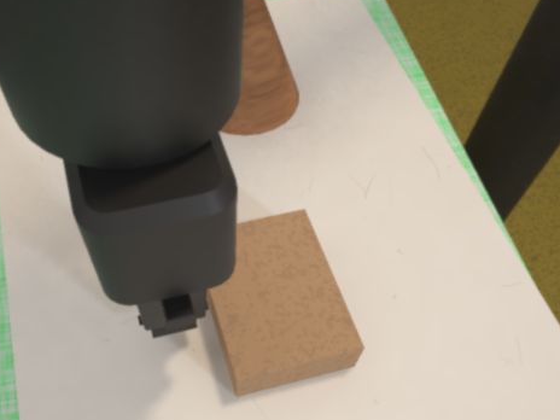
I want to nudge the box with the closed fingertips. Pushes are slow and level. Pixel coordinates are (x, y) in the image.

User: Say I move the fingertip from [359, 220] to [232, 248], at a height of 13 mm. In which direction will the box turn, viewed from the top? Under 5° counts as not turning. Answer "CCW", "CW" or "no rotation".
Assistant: CCW
